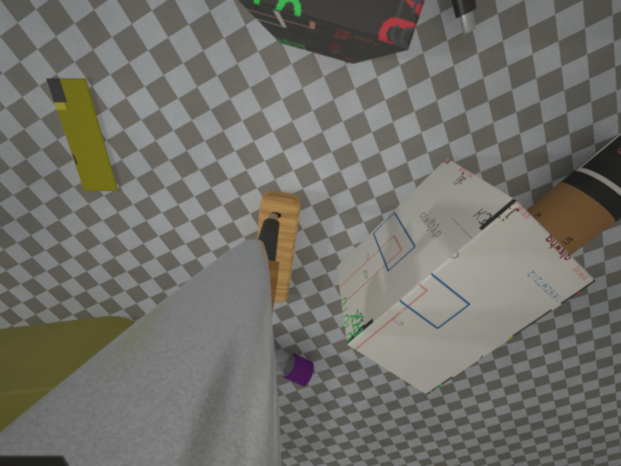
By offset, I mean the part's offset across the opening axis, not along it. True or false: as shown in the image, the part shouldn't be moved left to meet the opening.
True
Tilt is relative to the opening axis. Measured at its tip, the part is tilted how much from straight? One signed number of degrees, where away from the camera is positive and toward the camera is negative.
-9°
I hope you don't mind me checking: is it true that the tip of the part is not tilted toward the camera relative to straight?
No
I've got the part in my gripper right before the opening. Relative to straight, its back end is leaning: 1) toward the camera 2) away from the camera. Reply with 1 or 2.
2
